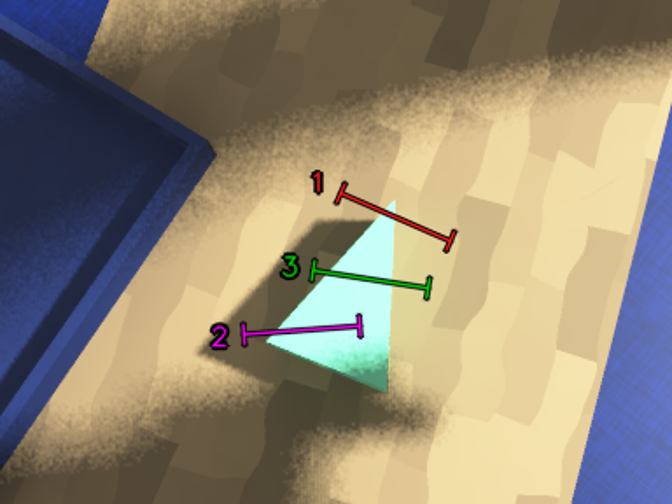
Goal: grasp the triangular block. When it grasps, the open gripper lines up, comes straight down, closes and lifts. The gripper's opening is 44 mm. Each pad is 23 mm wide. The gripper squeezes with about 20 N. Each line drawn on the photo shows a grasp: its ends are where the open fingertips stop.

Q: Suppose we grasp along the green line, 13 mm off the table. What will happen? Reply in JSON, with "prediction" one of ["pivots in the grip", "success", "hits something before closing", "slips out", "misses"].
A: {"prediction": "success"}
